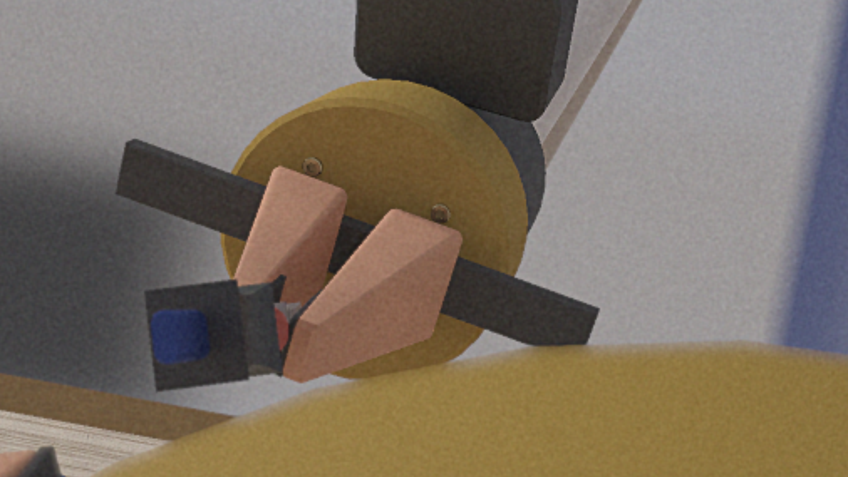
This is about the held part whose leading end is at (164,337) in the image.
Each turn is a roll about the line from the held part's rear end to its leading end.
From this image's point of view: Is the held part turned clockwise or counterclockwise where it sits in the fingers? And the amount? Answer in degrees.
27° counterclockwise

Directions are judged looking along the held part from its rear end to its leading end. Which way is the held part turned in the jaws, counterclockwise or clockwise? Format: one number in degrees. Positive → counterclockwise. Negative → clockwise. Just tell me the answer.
-27

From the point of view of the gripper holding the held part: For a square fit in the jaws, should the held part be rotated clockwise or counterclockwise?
counterclockwise
